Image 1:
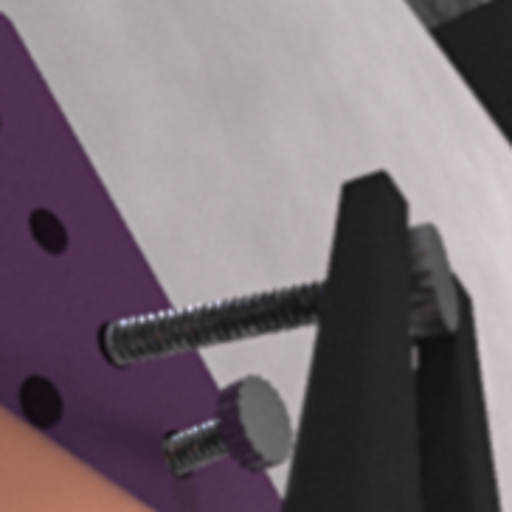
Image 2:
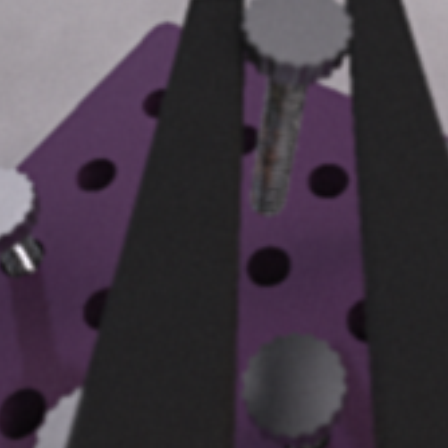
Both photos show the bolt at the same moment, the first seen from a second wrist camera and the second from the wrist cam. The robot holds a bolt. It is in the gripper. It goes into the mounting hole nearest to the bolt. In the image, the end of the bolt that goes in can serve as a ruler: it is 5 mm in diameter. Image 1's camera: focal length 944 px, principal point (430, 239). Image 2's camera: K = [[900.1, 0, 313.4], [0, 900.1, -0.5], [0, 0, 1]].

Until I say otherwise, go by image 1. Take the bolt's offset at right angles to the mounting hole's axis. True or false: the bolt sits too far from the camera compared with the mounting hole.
True
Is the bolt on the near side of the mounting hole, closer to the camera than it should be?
No
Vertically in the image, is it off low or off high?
High
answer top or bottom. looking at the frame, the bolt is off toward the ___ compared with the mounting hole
top
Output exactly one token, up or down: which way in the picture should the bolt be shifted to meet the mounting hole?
down
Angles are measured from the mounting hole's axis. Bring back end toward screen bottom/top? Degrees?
Toward screen top, 12°
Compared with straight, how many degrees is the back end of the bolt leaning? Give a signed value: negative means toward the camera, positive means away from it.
+5°
